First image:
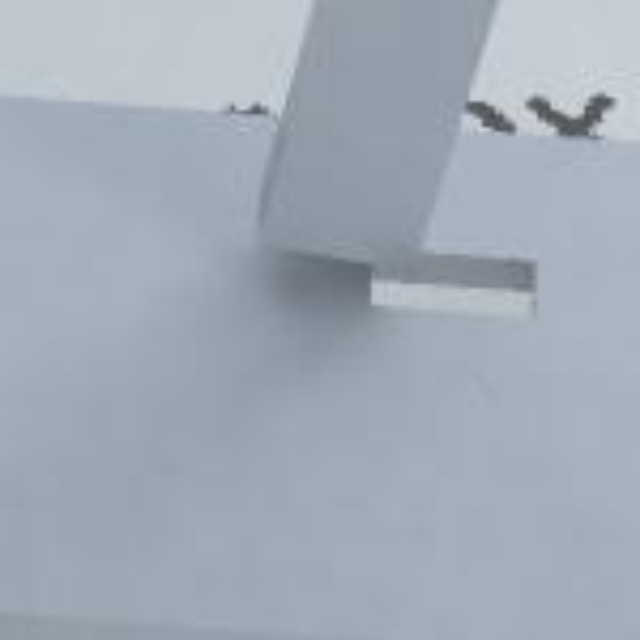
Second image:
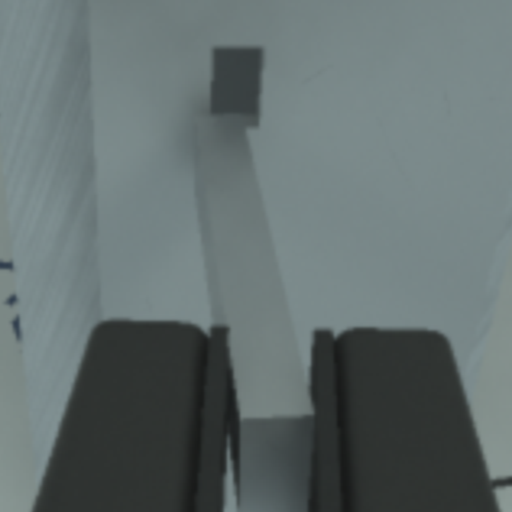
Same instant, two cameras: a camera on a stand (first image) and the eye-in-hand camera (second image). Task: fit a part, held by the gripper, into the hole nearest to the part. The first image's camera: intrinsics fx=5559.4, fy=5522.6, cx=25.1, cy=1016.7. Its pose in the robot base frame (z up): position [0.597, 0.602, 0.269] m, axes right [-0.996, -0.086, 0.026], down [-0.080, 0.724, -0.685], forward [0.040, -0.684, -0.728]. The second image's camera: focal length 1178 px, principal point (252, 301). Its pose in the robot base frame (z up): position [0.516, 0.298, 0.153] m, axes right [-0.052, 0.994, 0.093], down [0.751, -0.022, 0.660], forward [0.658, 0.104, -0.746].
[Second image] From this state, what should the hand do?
Swing the part's rear end 9° to the far side, pivoting on its tip. Move the part 3 mm right and 8 mm to the near side. Then push it straight in.
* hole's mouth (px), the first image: (453, 282)
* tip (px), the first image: (336, 230)
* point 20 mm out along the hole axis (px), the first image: (479, 39)
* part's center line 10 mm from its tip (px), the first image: (371, 114)
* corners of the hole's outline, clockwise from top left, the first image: (373, 248), (536, 260), (534, 317), (370, 304)
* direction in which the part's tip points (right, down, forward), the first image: [-0.19, 0.66, 0.73]
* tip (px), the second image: (218, 155)
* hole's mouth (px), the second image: (236, 88)
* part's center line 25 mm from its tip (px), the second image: (237, 260)
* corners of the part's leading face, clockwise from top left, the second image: (193, 115), (242, 113), (241, 194), (195, 196)
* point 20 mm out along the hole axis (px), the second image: (252, 189)
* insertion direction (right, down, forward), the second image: [-0.09, -0.66, 0.75]
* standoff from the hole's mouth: 2 mm
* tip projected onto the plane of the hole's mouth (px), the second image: (216, 146)
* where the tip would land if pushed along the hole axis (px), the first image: (334, 254)
